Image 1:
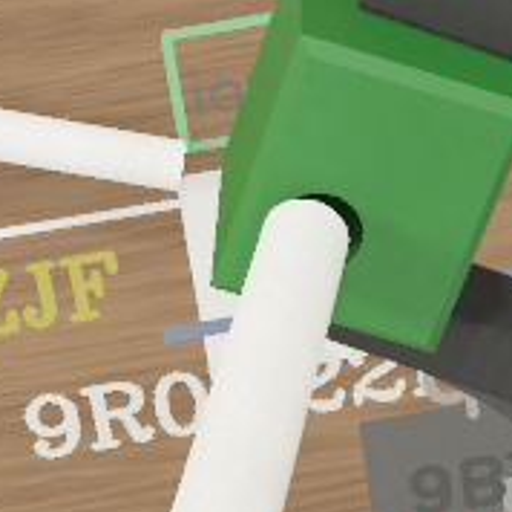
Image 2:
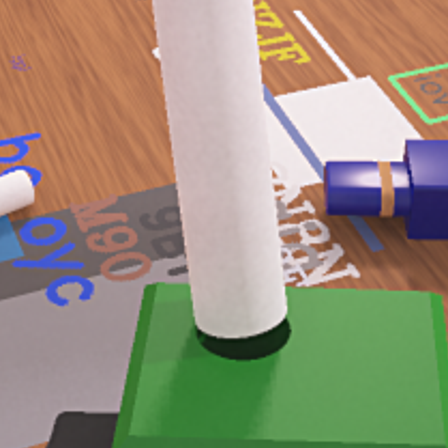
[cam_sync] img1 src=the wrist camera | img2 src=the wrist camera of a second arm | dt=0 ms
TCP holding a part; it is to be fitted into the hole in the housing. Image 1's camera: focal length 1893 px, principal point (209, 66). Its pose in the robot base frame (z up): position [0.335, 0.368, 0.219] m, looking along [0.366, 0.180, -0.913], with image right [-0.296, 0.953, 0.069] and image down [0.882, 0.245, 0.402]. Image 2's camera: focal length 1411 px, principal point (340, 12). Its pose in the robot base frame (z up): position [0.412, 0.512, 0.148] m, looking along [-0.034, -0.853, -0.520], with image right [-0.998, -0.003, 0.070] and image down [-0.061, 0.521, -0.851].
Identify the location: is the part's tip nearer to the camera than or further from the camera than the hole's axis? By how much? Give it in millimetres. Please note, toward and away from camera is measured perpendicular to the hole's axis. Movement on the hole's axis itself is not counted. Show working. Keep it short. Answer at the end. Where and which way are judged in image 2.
Image 2: tip at (241, 313), hole at (243, 329)
Image 1: tip at (305, 236), hole at (318, 232)
Let g be the gap along the axis, d the offset away from image 2's camera, and s the offset to the right in image 2
s ≈ -0.2 mm
In image 2 it looks 1.5 mm out along the axis: 0.79 g + 0.61 d = 1.5
In image 1 it looks -1.3 mm across the axis (right is positive): -0.96 d + 0.28 s = -1.3
Solving: g = 0.9 mm, d = 1.3 mm
Answer: Further, 1.3 mm
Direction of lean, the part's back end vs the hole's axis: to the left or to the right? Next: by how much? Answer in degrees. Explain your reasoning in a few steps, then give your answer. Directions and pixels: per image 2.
Tip at (241, 313)
20 mm back along its center line: (216, 112)
If it were straight, that would be at (244, 124)
The difference has a component of 28.6 px to the left
At about 11.44 px/mm, that's 28.6 / 11.44 = 2.5 mm
Its back end leans asin(2.5 / 20) = 7° that way, so its tip points to the right
Answer: Left, 7°
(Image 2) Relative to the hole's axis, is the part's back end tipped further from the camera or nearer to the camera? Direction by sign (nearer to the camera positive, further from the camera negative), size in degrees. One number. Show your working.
If it were straight, the part would be seen about 53° from end-on
It's seen about 61° from end-on
Its back end leans 61 - 53 = 8° further from the camera, so its tip points nearer to the camera
Answer: -8
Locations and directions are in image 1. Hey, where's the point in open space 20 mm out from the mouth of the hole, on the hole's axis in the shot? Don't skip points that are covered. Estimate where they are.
(319, 339)
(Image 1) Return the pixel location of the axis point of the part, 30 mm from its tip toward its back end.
(250, 428)
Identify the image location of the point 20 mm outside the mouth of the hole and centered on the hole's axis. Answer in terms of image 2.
(247, 140)
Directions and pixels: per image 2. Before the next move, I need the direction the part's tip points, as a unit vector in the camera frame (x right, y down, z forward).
[0.09, 0.95, 0.31]
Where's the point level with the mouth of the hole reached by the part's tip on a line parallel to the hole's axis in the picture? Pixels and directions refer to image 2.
(240, 321)
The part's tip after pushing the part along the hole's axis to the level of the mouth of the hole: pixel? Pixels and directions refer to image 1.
(305, 231)
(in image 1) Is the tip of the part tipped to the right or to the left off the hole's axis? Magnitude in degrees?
Right, 9°
